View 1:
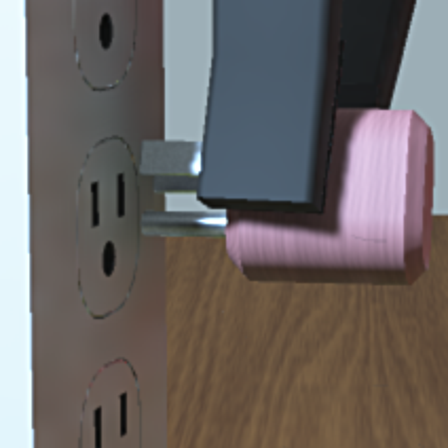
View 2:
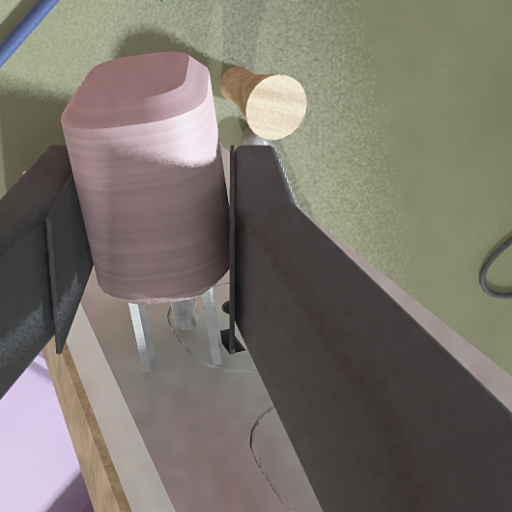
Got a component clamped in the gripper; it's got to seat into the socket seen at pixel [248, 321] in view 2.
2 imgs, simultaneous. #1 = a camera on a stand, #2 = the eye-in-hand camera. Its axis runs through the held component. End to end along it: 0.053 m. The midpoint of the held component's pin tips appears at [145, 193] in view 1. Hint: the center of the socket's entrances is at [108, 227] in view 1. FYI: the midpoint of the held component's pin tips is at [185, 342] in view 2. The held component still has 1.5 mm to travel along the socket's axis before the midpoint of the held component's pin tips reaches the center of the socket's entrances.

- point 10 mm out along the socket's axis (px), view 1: [159, 229]
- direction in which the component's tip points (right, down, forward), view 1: [-0.97, -0.02, 0.23]
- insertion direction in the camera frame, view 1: [-0.93, -0.05, 0.37]
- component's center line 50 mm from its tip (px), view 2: [139, 94]
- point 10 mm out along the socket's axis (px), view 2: [249, 277]
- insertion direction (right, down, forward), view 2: [0.00, 0.95, 0.31]
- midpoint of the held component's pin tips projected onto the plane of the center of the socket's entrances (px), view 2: [185, 349]
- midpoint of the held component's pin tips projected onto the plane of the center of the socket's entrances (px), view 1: [138, 192]
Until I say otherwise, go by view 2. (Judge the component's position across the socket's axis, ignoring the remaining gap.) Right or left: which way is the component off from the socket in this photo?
It's off to the left.
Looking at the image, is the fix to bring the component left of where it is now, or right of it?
The fix is to bring it right.
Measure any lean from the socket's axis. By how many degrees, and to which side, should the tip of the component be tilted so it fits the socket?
8° to the left
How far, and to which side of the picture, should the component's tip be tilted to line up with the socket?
8° to the left
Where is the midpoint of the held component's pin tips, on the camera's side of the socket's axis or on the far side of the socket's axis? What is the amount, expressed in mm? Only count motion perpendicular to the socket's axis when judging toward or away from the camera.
camera's side, 9.7 mm
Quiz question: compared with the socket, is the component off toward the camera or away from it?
Toward it
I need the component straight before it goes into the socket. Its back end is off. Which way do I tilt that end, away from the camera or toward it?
Away from the camera.
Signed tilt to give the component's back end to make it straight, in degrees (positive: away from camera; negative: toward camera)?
+3°
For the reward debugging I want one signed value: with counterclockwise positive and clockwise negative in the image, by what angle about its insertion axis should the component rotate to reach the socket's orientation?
23°
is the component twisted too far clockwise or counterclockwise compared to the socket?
clockwise
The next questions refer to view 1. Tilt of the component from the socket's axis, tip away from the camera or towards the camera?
towards
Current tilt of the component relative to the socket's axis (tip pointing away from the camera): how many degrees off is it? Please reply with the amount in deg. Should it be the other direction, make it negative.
-8
